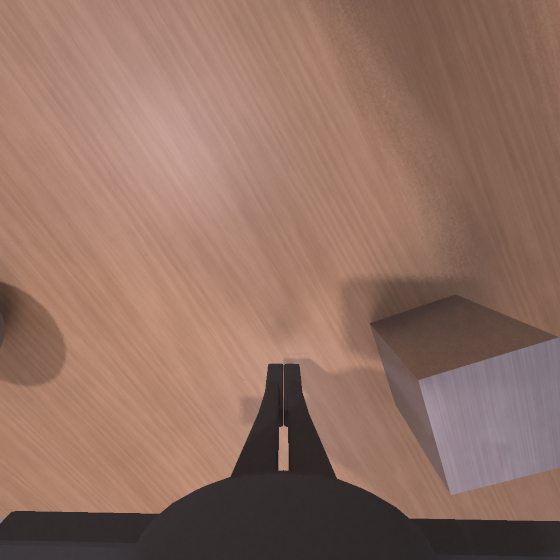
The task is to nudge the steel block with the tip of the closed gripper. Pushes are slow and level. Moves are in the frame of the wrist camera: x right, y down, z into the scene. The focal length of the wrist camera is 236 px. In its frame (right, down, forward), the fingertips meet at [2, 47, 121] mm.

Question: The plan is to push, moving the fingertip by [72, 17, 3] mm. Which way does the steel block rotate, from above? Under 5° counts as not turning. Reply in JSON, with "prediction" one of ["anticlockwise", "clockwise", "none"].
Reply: {"prediction": "anticlockwise"}
